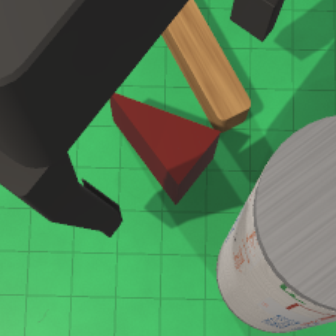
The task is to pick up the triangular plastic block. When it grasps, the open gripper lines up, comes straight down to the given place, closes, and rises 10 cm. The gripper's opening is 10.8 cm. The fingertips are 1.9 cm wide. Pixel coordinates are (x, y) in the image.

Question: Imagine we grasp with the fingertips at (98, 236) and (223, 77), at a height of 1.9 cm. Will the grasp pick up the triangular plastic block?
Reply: Yes
